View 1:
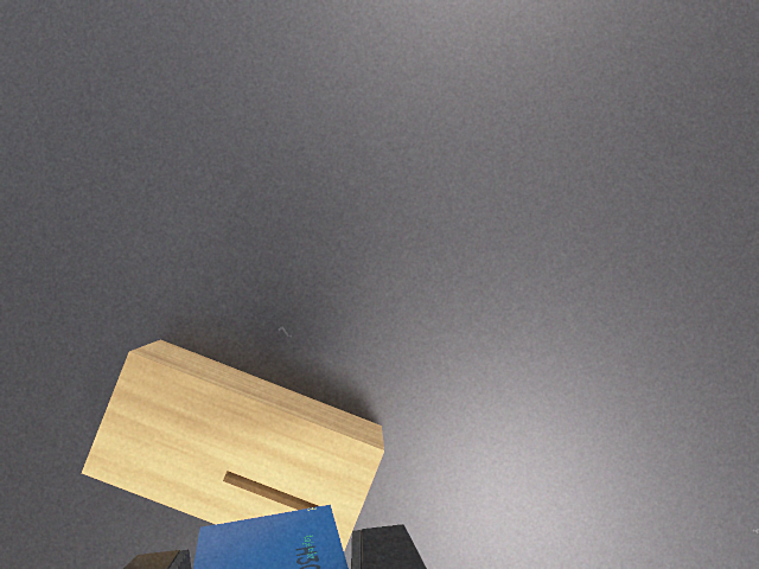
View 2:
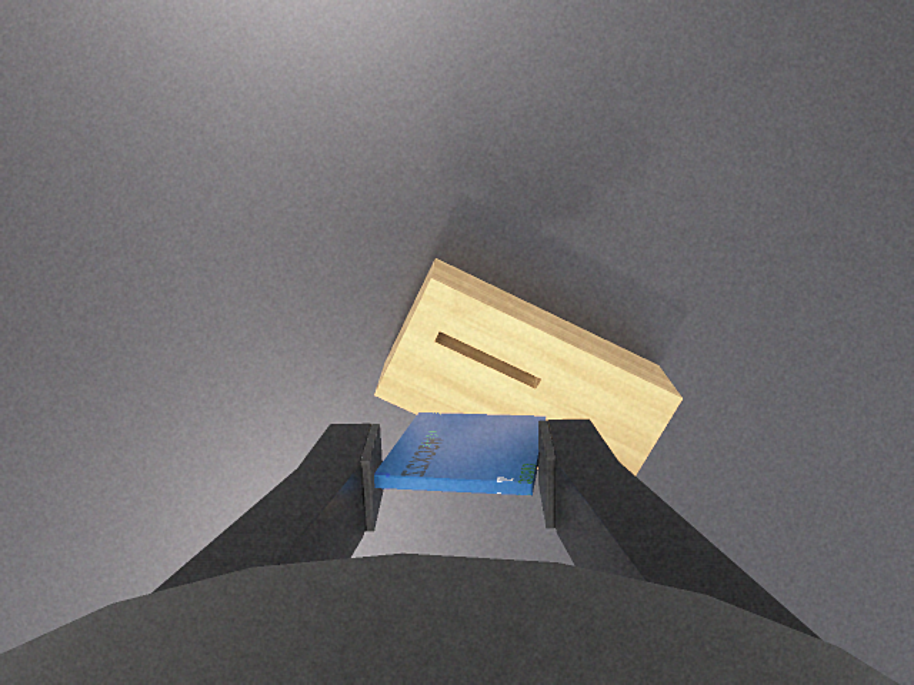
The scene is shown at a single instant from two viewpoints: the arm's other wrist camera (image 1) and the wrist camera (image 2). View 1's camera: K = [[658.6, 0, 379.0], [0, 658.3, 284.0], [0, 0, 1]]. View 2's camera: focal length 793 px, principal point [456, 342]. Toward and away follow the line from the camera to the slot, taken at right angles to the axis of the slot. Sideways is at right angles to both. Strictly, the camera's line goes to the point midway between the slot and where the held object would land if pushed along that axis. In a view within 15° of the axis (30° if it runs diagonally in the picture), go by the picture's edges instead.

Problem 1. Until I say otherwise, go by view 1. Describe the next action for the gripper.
Tilt the gripped memory card's back end 10° to the left, pivoting on its leading end. Turn it 28° clockwise, as seen from its back end. Move the gripped memory card 4.1 mm further from the camera. Then push it straight in.
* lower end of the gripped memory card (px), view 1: [267, 520]
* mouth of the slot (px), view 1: [276, 495]
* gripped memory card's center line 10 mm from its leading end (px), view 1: [268, 546]
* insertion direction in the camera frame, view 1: [-0.03, -0.03, 1.00]
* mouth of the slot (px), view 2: [488, 360]
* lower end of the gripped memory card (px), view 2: [481, 419]
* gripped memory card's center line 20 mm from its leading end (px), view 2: [464, 456]
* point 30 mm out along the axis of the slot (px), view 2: [492, 412]
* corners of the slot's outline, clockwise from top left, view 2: [439, 331], [541, 379], [536, 389], [434, 341]
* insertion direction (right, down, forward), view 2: [0.01, -0.29, 0.96]
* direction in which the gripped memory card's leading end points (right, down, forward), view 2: [0.17, -0.22, 0.96]
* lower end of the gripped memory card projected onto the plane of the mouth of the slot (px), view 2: [480, 376]
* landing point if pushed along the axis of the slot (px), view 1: [282, 478]
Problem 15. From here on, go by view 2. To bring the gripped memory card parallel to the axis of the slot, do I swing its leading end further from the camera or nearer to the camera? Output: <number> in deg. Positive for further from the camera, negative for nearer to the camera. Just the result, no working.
-5
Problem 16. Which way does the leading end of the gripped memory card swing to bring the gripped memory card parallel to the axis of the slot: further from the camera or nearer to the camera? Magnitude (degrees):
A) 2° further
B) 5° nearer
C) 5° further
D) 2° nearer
B
